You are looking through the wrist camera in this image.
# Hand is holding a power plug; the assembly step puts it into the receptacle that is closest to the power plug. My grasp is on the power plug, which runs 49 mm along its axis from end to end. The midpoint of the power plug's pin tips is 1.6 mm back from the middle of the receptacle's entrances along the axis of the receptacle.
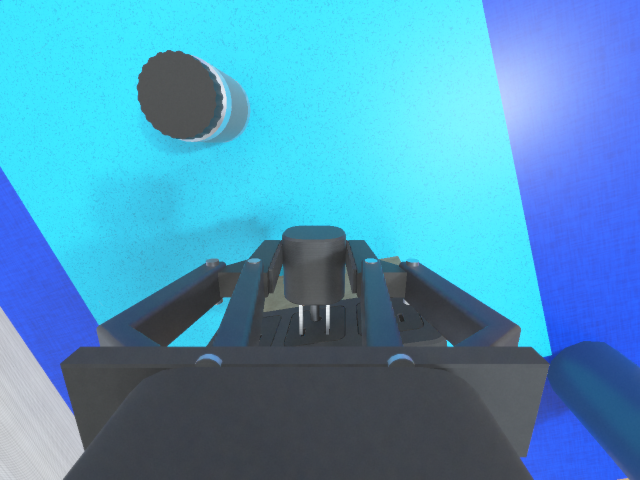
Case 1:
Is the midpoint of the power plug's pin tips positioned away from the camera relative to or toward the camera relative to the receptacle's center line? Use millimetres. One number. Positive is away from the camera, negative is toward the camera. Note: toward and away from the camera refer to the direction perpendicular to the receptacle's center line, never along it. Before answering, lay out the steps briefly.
Tip at (314,325), receptacle at (316,324)
Gap along the axis ≈ 1.6 mm
Pushed straight in, it lands at (315,328)
Its miss has a component of 3.7 px toward the camera
Scale that way ≈ 1.02 px/mm
Offset = 3.7 / 1.02 = 3.6 mm
Answer: -3.6
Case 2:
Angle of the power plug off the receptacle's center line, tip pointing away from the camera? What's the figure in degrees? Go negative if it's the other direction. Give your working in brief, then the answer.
If it were straight, the power plug would be seen about 60° from end-on
It's seen about 58° from end-on
Its tail end leans 60 - 58 = 2° toward the camera, so its tip points away from the camera
Answer: 2
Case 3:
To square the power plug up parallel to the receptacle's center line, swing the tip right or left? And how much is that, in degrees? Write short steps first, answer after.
Tip at (314,325)
30 mm back along its center line: (314,270)
If it were straight, that would be at (301,271)
The difference has a component of 12.7 px right
At about 2.09 px/mm, that's 12.7 / 2.09 = 6.1 mm
Its tail end leans asin(6.1 / 30) = 12° that way, so its tip points left
Answer: Right, 12 deg
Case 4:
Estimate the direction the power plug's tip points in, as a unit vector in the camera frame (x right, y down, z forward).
[0.00, 0.96, 0.29]
